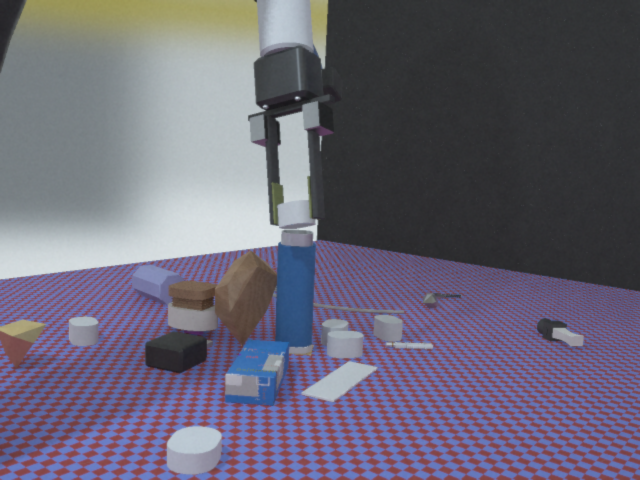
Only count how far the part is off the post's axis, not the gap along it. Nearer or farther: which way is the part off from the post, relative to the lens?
Nearer
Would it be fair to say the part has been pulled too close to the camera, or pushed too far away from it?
pulled
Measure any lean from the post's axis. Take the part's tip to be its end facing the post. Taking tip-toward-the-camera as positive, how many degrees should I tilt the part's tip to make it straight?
-19 degrees
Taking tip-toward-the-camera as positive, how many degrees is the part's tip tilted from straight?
19 degrees
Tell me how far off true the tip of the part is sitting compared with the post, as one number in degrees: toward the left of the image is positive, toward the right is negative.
-6°
